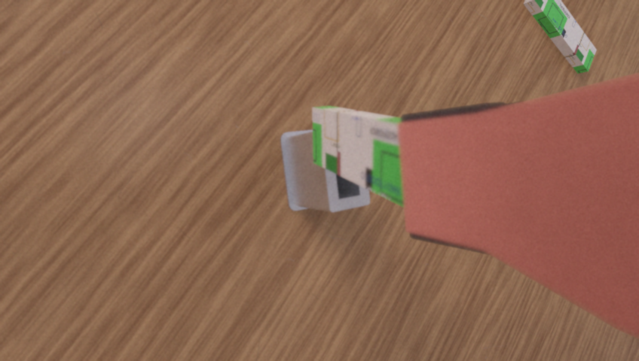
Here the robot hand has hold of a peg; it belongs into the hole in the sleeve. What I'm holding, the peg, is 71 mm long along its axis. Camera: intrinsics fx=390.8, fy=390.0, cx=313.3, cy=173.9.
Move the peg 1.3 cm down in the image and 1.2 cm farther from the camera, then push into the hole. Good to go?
No. Swing the peg's back end 13° up in the image and 4° farther from the camera, pivoting on its tip. Then make that move, and push it straight in.
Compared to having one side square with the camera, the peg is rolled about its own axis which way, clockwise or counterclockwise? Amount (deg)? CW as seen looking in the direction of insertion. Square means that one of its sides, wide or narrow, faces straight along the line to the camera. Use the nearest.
21° counterclockwise
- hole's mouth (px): (346, 168)
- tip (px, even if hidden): (320, 134)
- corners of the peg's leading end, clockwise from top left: (314, 110), (325, 109), (326, 156), (315, 158)
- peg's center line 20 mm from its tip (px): (349, 143)
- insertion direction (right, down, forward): [-0.46, 0.00, 0.89]
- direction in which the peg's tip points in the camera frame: [-0.42, -0.23, 0.88]
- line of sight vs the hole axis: 32°
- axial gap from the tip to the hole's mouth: 0.4 cm
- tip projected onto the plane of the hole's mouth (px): (314, 135)
